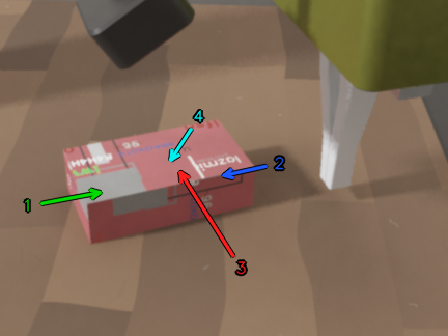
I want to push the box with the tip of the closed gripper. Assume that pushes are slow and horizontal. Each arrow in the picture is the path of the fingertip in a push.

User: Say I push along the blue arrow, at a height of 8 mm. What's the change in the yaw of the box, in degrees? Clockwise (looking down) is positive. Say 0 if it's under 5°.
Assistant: 0
